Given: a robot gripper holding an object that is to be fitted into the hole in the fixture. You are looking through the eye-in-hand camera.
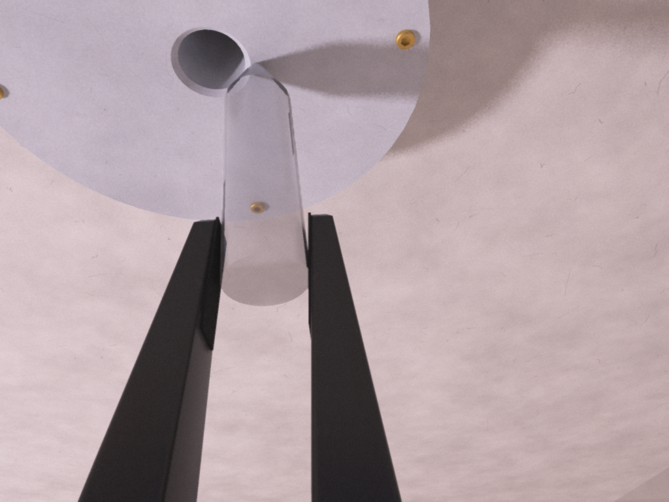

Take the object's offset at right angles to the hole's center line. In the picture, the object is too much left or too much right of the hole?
Too much right

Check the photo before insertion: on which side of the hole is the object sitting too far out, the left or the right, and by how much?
The right, 14 mm

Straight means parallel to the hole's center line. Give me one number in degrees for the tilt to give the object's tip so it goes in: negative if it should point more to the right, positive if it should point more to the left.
-4.8°
